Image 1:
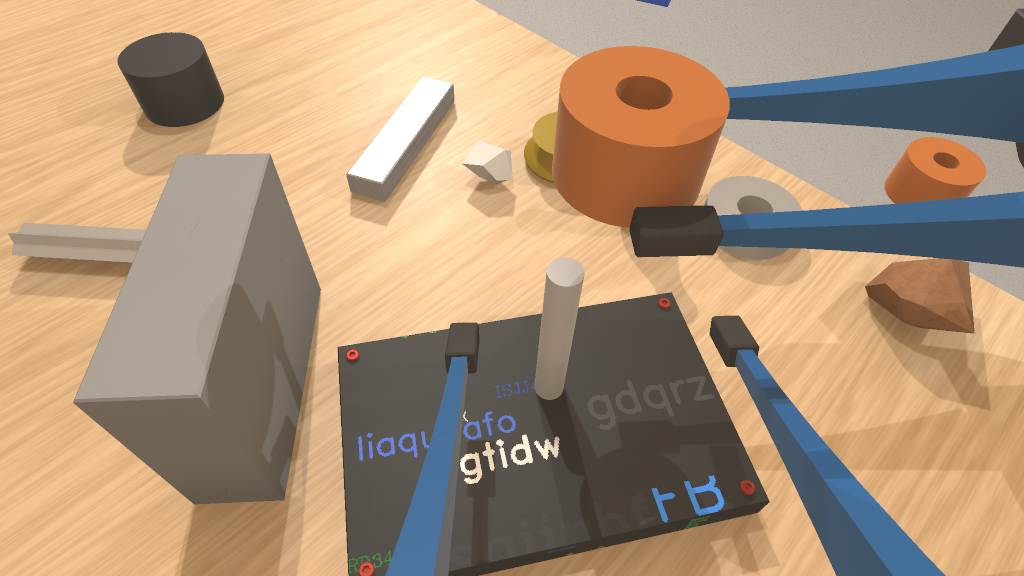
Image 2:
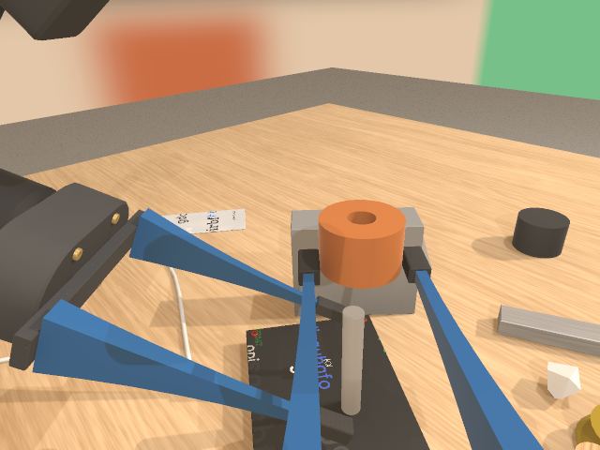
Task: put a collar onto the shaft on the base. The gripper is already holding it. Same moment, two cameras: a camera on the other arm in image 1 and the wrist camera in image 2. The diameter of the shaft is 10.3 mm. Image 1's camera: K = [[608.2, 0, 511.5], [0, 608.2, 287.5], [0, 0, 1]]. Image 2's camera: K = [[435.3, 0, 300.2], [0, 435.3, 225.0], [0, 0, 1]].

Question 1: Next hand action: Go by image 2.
Shift the collar 2 mm left and 11 mm away from the camera. Then guide it straight on.
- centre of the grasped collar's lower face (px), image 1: (625, 174)
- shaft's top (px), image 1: (565, 271)
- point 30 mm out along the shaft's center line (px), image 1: (577, 190)
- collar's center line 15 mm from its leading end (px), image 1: (637, 120)
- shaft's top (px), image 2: (353, 312)
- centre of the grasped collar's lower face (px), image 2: (359, 264)
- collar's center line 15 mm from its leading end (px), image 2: (361, 233)
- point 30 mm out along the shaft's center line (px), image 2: (355, 258)
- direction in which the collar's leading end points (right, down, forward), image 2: [0.03, 0.88, 0.47]
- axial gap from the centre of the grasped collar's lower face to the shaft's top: 34 mm
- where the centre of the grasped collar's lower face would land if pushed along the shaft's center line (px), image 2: (357, 327)
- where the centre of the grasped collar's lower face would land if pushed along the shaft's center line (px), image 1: (604, 268)
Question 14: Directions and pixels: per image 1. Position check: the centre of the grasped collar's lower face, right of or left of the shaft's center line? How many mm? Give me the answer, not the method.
10 mm right
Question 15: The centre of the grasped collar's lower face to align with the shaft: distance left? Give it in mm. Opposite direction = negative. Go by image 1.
10
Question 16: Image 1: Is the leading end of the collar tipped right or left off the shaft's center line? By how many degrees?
0°
